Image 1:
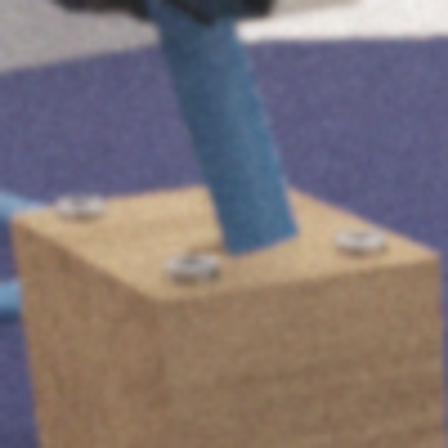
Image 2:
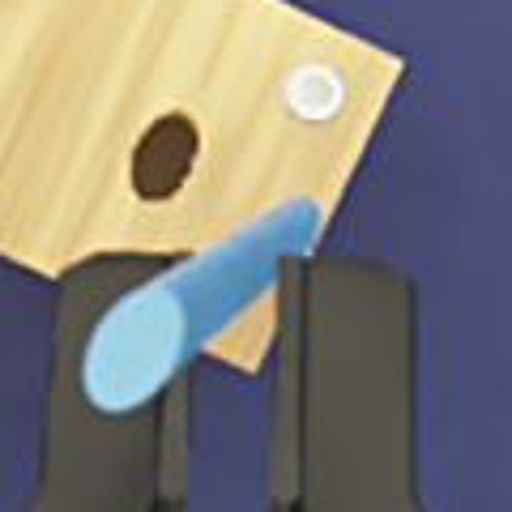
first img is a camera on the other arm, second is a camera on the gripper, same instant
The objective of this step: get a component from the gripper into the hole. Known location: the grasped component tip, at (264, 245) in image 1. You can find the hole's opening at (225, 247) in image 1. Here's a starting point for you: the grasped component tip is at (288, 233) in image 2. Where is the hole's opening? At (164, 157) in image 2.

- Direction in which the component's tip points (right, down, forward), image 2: [0.16, -0.08, 0.98]
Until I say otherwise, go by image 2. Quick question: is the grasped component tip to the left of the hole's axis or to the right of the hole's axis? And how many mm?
Right, 9.9 mm
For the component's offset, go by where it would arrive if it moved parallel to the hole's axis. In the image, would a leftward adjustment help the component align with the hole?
Yes
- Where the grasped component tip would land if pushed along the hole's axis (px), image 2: (286, 232)
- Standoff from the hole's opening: 2.8 mm
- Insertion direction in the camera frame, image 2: [-0.05, 0.01, 1.00]
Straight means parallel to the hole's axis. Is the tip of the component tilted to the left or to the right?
The tip is tilted to the right.
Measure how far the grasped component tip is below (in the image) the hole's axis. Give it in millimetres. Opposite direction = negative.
+6.1
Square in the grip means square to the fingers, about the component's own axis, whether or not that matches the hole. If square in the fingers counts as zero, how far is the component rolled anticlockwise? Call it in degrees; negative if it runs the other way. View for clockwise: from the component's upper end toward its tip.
-29
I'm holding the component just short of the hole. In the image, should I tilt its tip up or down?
Down
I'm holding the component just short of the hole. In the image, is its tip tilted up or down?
Up
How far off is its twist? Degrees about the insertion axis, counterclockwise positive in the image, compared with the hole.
-6
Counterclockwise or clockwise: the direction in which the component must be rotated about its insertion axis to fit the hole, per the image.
counterclockwise
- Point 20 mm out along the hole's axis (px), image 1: (207, 29)
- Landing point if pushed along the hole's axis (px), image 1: (266, 276)
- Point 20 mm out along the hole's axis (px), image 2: (166, 153)
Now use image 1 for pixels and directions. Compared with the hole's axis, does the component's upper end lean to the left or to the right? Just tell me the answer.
Left
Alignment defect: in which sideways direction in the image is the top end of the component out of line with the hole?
Left
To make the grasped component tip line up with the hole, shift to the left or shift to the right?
Left
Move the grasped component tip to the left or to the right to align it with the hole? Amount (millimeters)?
Left, 3.5 mm
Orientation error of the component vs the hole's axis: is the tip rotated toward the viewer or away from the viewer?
Toward
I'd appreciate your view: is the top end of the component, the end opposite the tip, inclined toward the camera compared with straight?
No
